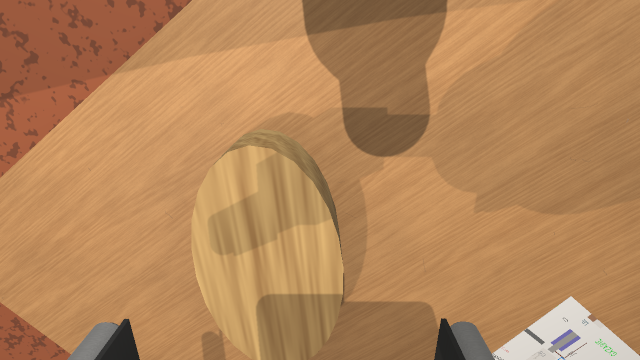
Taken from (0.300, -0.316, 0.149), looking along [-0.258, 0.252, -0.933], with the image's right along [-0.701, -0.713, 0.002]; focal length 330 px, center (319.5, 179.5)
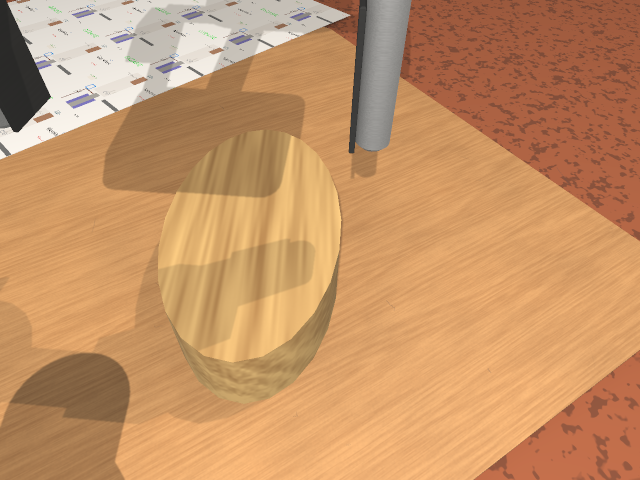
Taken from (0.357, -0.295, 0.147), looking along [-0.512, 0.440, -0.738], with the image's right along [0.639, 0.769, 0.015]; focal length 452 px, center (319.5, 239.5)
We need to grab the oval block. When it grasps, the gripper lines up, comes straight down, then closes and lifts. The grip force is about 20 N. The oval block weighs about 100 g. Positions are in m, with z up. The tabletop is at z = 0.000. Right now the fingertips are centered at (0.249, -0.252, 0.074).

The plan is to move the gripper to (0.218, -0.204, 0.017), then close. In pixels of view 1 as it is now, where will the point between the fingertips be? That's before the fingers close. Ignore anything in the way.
(276, 332)

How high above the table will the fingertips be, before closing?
0.017 m

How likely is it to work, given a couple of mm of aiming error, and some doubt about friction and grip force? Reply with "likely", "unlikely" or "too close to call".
too close to call

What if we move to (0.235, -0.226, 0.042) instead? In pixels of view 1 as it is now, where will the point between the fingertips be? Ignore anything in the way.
(276, 331)

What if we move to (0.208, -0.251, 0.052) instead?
(365, 353)

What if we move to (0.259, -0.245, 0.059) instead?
(253, 301)
